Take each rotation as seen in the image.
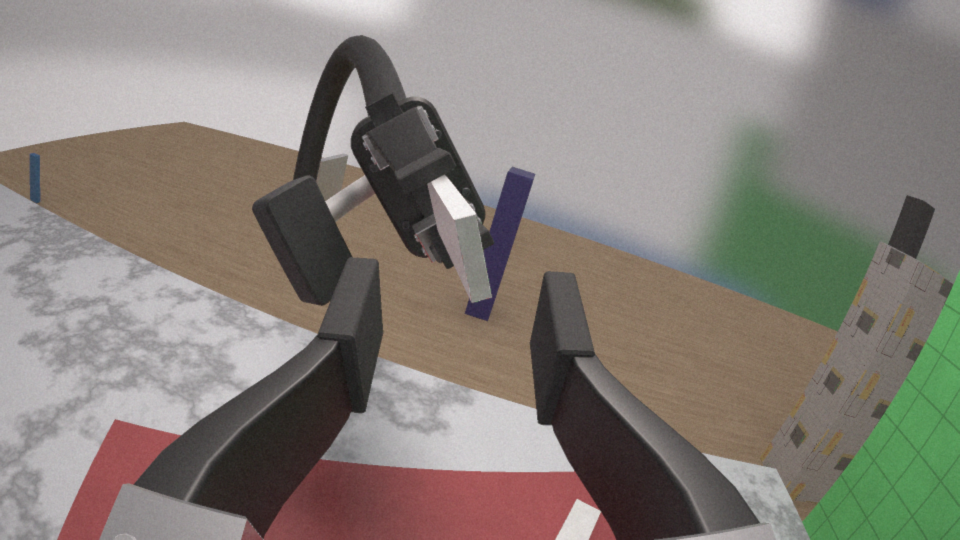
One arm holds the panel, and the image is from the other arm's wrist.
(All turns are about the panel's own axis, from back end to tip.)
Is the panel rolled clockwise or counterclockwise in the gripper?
clockwise
